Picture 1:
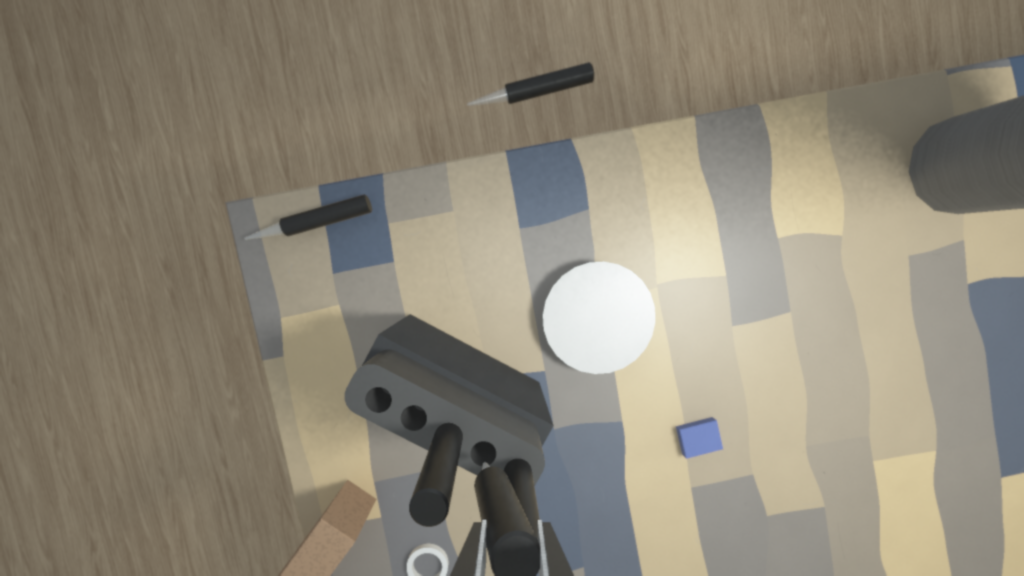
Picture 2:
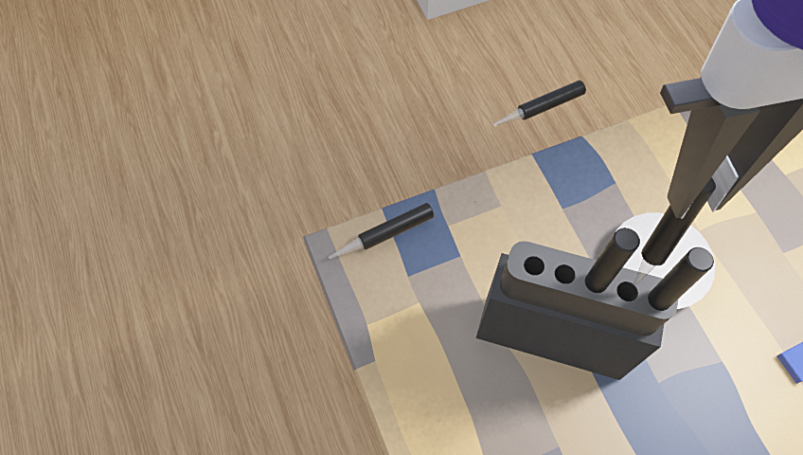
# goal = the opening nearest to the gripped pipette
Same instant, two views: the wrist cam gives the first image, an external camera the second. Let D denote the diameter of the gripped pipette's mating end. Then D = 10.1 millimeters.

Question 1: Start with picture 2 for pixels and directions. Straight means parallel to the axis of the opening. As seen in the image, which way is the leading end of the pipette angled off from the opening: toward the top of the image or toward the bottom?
bottom

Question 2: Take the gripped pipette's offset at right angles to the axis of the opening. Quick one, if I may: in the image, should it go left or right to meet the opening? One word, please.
left

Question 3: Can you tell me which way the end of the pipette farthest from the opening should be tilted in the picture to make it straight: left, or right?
Left
